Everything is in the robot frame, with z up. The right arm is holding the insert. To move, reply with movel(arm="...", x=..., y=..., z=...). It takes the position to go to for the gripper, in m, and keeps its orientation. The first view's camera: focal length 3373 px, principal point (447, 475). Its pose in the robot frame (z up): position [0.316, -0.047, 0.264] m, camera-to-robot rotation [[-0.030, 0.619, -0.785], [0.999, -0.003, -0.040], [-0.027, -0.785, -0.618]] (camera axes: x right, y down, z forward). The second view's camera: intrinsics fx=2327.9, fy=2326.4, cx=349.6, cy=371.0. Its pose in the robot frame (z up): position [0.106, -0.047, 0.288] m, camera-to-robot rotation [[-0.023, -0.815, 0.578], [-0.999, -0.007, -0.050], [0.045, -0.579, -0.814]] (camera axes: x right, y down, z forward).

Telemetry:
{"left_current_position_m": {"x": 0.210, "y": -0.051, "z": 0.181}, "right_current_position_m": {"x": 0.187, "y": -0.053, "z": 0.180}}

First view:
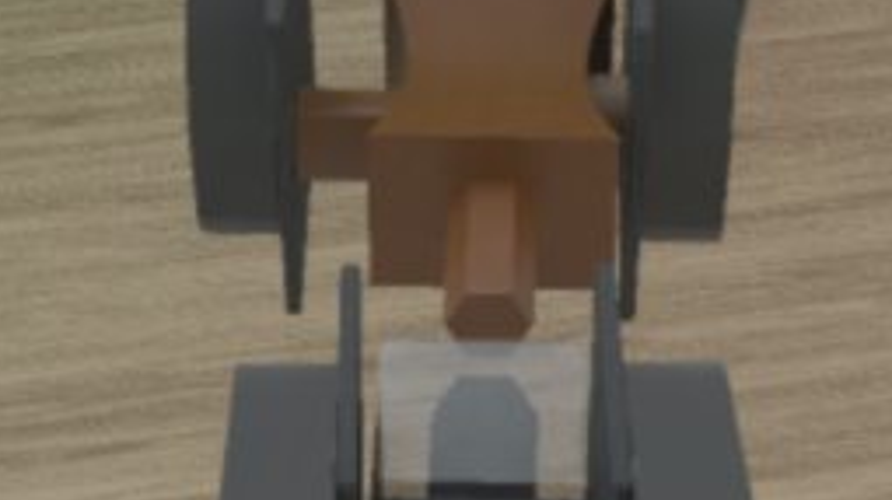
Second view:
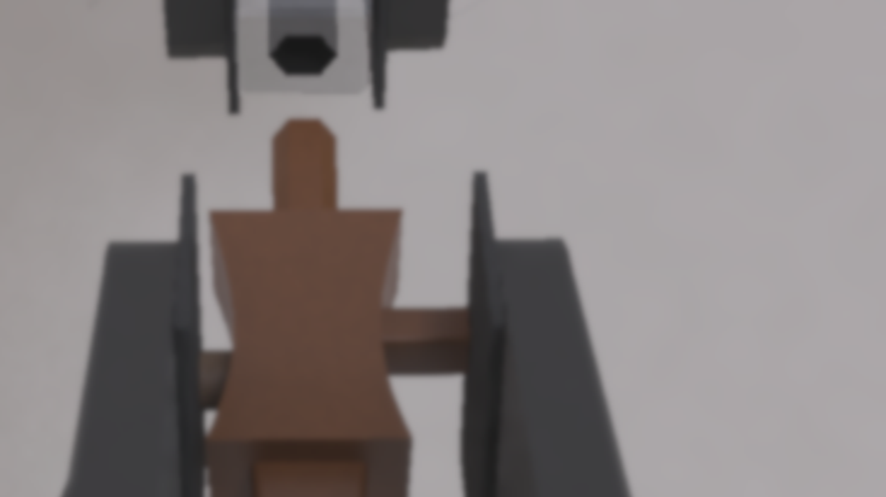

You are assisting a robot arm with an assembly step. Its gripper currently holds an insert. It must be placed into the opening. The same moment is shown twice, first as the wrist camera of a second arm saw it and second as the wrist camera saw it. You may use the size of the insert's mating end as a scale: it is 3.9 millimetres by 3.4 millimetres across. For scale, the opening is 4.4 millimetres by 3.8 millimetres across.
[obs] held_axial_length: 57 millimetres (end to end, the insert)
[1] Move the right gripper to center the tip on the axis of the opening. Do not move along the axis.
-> movel(arm="right", x=0.187, y=-0.053, z=0.180)
